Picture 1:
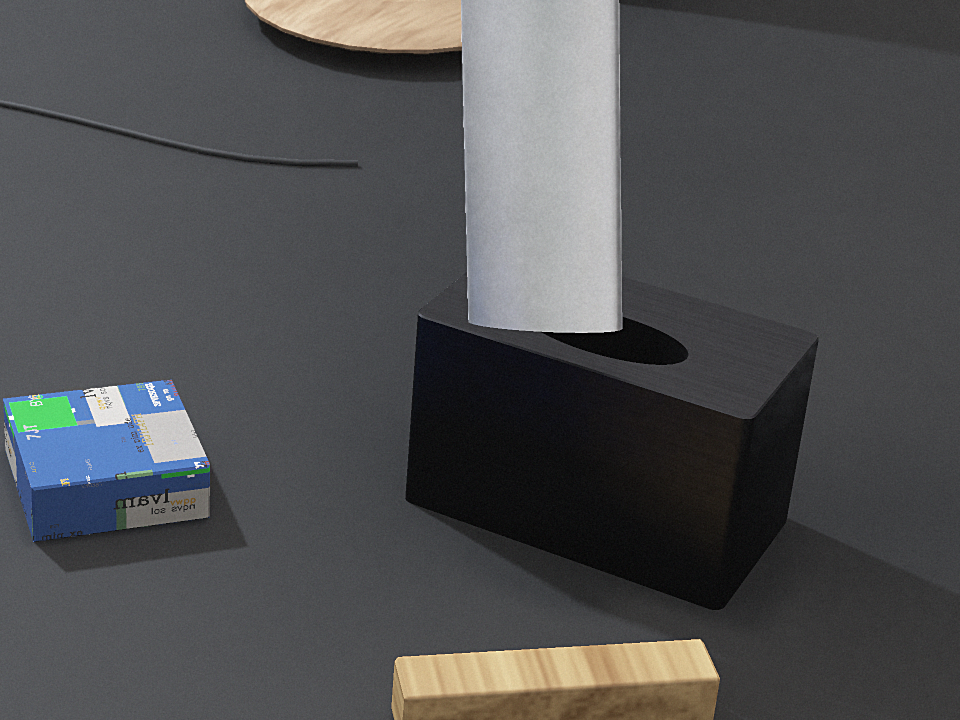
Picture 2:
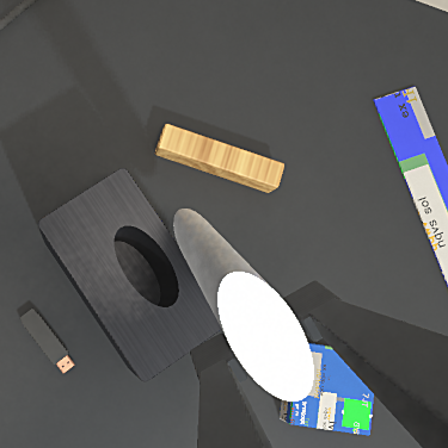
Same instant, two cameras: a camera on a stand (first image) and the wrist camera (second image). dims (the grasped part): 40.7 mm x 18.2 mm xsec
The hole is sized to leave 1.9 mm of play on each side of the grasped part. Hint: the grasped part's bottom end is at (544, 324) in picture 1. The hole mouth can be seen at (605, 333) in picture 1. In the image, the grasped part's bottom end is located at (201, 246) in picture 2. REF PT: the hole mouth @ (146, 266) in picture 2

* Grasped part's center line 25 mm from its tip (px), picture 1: (542, 222)
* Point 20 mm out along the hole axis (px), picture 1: (613, 263)
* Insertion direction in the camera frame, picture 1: [-0.07, 0.87, 0.49]
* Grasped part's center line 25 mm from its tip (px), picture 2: (210, 259)
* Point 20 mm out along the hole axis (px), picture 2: (152, 262)
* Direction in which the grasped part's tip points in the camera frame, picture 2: [0.00, -0.23, 0.97]
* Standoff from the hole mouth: 11.5 mm
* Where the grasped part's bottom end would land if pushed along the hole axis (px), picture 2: (195, 249)
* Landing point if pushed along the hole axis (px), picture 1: (539, 366)
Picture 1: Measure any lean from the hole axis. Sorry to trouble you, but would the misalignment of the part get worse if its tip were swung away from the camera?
No
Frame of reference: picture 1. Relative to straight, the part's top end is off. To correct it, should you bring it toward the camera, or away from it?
toward
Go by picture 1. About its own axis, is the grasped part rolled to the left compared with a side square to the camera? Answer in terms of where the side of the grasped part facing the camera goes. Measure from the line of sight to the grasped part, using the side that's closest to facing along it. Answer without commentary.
Yes
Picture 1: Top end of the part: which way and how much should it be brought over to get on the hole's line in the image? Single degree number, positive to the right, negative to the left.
7°
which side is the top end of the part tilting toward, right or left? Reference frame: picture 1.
left
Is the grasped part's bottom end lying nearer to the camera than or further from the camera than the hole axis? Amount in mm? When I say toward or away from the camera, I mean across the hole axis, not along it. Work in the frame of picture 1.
Nearer, 20.2 mm
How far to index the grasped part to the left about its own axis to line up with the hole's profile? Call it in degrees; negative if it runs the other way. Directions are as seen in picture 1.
-2
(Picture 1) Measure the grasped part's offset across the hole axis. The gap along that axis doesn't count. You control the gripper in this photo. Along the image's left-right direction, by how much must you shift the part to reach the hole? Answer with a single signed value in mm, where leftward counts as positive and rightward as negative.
-15.3 mm
